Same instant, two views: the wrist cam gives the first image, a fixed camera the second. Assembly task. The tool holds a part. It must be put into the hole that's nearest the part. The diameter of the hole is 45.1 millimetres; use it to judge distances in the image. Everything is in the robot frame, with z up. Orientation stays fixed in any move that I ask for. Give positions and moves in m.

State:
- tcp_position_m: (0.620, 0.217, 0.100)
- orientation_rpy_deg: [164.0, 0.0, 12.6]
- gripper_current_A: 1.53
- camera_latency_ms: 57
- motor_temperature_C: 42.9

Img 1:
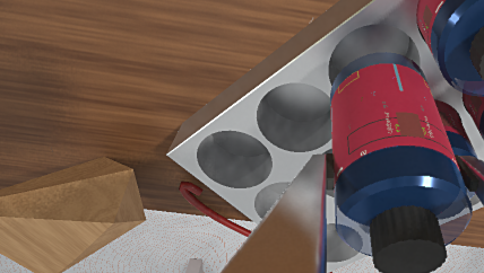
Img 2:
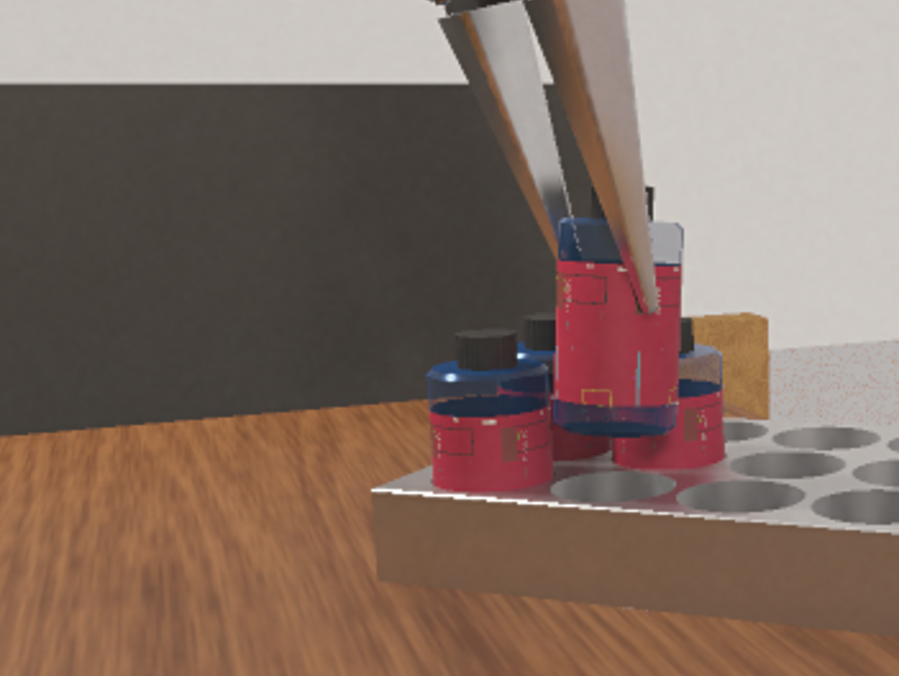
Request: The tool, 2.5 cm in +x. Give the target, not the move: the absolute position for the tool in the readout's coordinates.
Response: (0.645, 0.217, 0.100)
